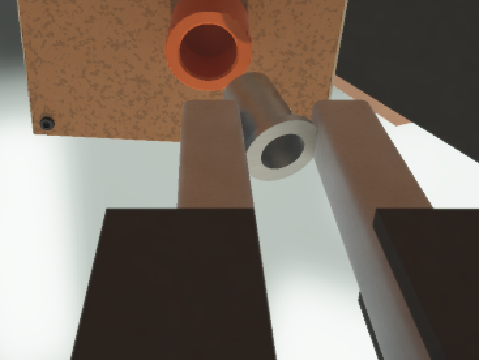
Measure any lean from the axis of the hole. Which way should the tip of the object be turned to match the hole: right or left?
Right
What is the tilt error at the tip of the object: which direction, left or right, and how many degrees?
Left, 18°
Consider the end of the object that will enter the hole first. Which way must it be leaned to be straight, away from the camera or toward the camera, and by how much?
Away from the camera, 13°
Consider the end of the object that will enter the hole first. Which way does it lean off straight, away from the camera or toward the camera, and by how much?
Toward the camera, 13°
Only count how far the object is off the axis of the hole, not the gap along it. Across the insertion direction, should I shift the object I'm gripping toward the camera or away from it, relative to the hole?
I should shift it toward the camera.
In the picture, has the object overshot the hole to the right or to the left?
It has overshot to the right.
